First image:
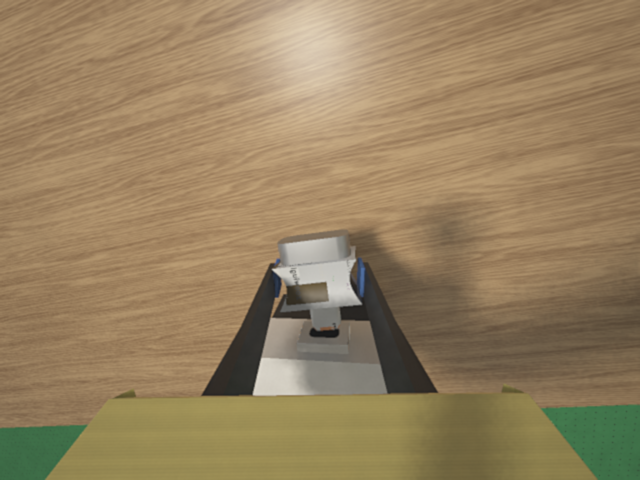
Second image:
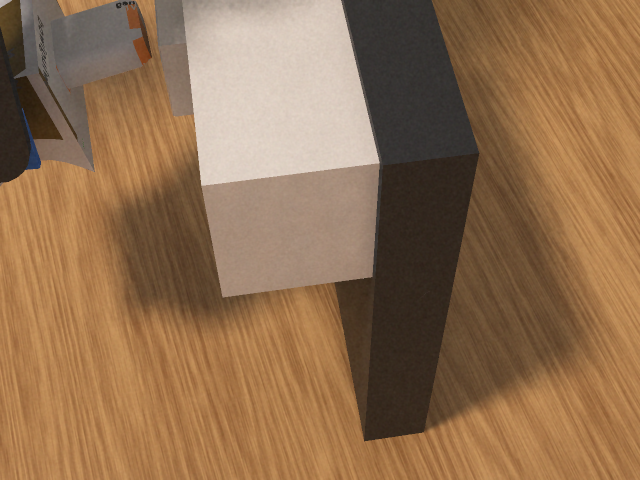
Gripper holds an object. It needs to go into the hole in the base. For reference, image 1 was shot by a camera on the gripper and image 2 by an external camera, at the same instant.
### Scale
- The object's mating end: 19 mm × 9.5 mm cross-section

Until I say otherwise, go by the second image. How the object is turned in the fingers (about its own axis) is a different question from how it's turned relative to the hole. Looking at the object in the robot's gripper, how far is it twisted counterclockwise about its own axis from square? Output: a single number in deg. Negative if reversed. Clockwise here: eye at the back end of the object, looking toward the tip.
-6
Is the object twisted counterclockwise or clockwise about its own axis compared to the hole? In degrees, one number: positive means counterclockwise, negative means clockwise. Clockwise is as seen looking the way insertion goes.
+4
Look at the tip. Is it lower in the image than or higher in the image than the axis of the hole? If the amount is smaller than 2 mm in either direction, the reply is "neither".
neither
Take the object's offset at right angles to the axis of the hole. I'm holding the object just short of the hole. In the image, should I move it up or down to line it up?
down
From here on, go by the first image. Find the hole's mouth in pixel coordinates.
(324, 332)
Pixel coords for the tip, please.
(327, 326)
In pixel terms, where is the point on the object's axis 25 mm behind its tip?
(322, 291)
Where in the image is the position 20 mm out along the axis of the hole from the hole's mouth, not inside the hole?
(322, 306)
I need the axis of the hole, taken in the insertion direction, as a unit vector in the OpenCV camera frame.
[0.07, 0.93, 0.35]
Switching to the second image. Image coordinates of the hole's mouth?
(161, 32)
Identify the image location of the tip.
(143, 29)
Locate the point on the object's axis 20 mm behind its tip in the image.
(65, 53)
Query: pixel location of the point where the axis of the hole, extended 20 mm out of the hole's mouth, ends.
(78, 42)
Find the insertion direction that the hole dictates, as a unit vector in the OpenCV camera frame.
[0.99, -0.13, 0.07]
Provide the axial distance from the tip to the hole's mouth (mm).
4
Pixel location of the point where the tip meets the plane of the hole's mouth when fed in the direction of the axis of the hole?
(161, 27)
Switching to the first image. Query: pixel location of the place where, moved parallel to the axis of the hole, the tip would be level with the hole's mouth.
(327, 332)
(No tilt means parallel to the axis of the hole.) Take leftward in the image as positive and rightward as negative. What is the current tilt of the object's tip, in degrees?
-4°
